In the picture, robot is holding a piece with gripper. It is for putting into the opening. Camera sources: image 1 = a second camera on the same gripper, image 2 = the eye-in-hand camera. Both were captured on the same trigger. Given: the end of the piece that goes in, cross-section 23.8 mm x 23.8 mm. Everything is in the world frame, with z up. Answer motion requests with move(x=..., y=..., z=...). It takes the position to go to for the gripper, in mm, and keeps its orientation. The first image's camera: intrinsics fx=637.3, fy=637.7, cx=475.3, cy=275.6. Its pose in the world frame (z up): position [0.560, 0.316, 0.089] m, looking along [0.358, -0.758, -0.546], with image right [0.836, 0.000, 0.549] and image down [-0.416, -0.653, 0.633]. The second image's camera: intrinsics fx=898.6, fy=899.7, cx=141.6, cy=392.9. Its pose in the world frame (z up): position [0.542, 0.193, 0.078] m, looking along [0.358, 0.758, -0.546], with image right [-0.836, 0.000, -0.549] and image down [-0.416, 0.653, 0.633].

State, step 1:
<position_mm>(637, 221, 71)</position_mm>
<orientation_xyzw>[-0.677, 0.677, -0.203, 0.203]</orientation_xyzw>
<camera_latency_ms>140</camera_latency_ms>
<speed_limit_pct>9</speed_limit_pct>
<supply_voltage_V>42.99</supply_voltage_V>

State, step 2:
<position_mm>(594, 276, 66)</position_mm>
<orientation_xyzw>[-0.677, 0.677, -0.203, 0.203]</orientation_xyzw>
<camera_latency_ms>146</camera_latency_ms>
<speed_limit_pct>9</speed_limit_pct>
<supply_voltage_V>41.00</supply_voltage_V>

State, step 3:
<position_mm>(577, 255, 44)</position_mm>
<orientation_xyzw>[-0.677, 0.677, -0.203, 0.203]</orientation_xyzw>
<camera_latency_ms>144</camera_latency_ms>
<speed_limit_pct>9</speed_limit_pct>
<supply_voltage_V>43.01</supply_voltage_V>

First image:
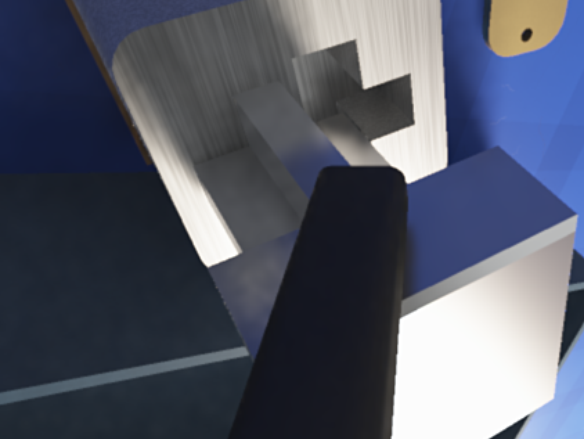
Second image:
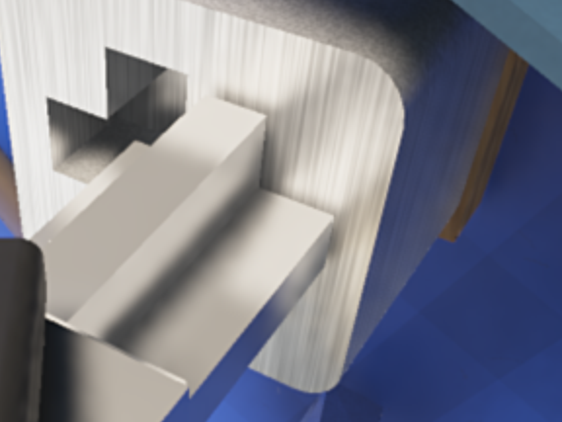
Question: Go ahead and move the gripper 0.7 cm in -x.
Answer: move(x=570, y=255, z=44)

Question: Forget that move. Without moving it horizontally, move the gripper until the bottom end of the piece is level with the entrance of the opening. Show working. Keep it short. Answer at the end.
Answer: Now at (577, 255, 44)
Move by (0, 0, -1)
x: 577 + 0 = 577
y: 255 + 0 = 255
z: 44 - 1 = 43
Final answer: move(x=577, y=255, z=43)
